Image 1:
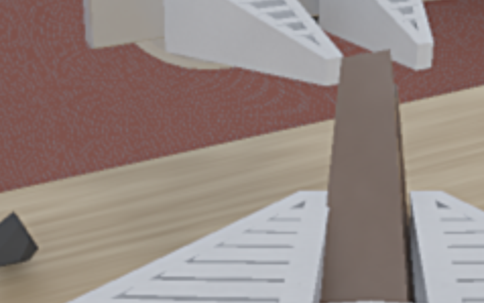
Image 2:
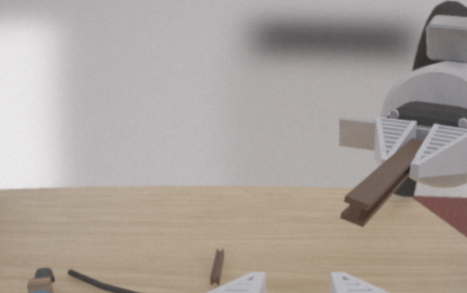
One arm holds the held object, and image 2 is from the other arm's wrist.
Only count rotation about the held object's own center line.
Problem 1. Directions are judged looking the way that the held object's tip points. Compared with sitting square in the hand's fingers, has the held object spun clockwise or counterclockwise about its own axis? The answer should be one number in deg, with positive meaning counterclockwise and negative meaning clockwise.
11
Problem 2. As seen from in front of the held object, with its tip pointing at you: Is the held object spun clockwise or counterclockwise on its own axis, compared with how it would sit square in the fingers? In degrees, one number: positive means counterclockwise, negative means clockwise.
-11
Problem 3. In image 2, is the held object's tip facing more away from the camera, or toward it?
Toward
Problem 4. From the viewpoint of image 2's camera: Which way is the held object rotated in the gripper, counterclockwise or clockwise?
Clockwise
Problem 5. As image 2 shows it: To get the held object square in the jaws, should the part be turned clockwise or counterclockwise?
Counterclockwise
